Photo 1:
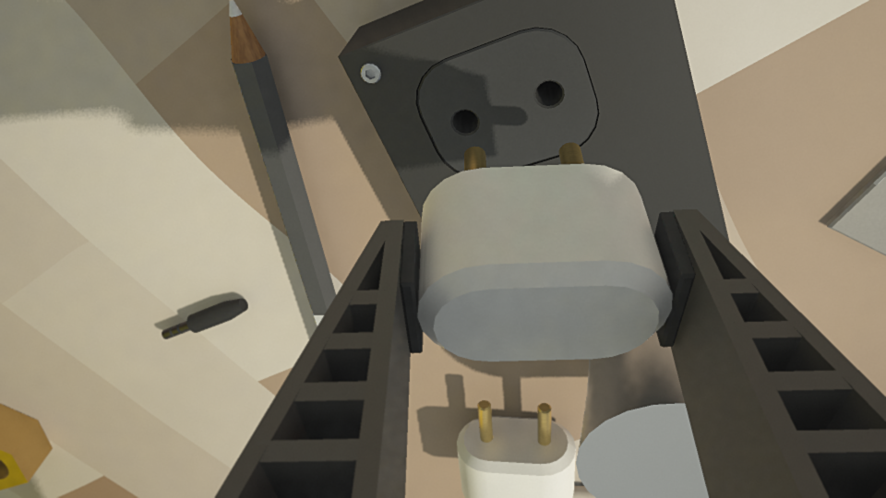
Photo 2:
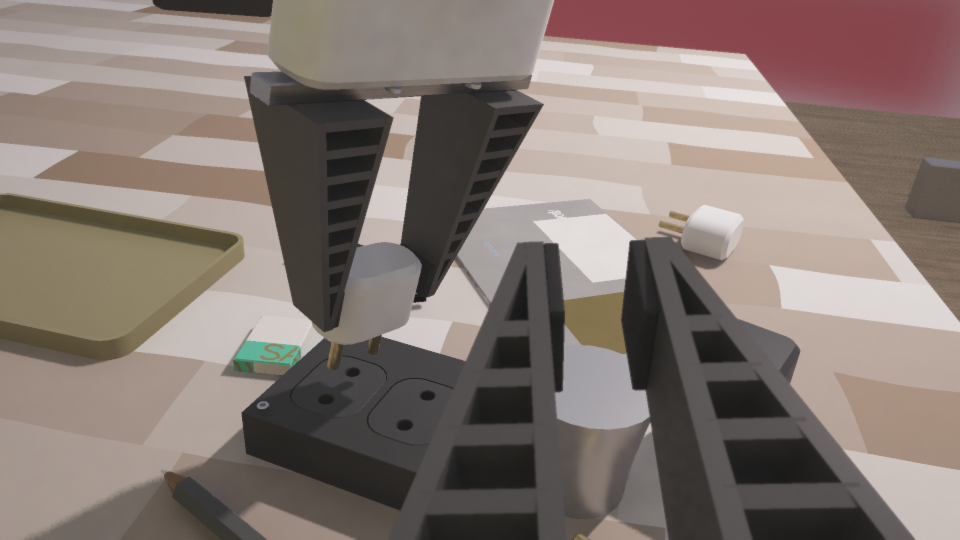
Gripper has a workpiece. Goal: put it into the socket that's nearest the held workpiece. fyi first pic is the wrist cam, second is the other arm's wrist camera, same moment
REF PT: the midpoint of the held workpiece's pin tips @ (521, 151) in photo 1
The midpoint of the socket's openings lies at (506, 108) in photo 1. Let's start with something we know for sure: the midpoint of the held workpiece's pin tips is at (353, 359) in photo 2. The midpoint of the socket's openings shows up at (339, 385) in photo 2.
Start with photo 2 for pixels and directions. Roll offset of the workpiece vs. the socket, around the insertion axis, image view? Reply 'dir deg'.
cw 20.7
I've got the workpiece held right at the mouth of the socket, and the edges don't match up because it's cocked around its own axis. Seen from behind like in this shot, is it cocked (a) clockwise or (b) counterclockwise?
a
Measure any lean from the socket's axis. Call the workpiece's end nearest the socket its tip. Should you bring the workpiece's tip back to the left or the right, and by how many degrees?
The right, 10.4°
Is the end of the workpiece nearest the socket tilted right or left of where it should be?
left
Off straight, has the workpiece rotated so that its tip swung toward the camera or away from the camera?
Away from the camera
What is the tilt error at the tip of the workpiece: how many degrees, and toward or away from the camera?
2.9° away from the camera
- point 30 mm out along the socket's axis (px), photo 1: (497, 179)
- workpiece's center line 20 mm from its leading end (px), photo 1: (530, 218)
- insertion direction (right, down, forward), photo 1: [0.14, -0.58, 0.80]
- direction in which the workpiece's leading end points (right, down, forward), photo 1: [0.01, -0.70, 0.72]
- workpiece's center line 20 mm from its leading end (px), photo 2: (362, 316)
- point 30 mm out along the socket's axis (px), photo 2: (337, 319)
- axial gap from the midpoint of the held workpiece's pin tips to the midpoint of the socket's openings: 1.22 cm
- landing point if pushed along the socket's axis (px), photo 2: (353, 385)
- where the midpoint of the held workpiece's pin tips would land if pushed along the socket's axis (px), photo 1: (523, 125)
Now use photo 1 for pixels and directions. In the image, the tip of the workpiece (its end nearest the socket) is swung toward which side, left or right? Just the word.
left
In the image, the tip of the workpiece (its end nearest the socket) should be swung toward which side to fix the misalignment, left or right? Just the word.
right
